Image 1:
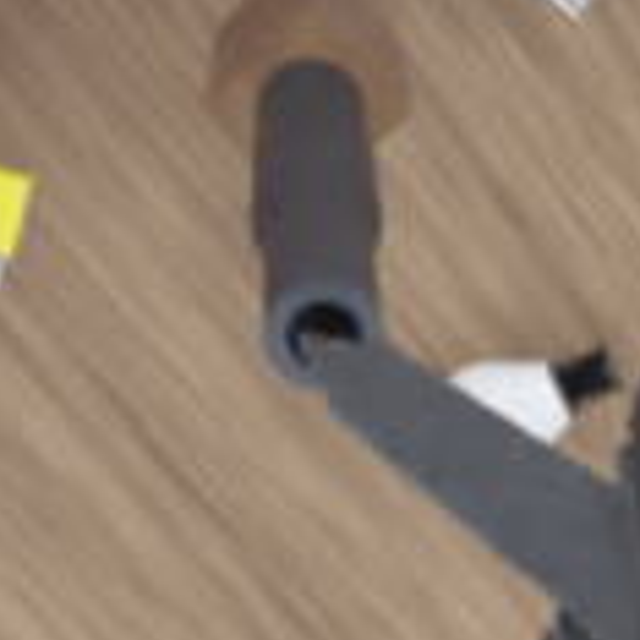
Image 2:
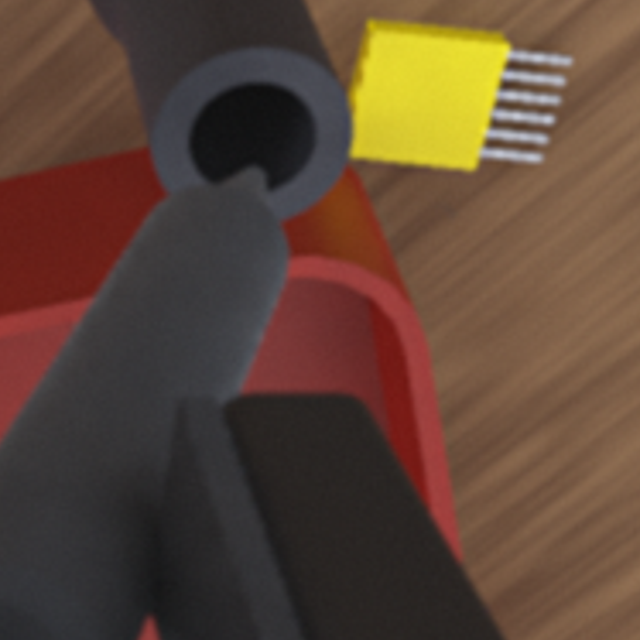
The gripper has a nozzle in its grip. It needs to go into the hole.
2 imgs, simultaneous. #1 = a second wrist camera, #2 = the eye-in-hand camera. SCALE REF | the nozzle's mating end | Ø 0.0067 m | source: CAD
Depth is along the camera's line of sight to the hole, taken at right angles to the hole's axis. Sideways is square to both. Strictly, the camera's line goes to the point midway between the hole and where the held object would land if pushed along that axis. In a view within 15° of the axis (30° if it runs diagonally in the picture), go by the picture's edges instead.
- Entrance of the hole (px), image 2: (252, 139)
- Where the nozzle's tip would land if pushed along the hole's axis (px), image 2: (251, 167)
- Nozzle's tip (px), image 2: (254, 176)
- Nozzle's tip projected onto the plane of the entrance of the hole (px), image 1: (305, 334)
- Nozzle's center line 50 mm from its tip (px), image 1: (490, 473)
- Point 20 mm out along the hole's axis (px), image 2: (302, 285)
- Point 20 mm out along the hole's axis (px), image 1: (330, 428)
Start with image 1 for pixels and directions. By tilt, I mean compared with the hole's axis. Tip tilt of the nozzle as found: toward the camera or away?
As found, the tip is tilted 13° away from the camera.
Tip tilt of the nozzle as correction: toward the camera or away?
As correction, the tip should be tilted 13° toward the camera.
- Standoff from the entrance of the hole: 1.4 mm
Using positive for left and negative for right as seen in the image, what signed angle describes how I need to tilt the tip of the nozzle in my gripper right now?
-16°
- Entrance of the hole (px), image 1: (324, 336)
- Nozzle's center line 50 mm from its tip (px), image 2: (133, 406)
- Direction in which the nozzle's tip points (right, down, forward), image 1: [-0.34, -0.26, 0.91]
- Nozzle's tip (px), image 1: (305, 339)
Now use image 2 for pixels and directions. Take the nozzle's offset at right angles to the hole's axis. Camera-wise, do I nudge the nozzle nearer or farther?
nearer
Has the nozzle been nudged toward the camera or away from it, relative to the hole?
Away from it
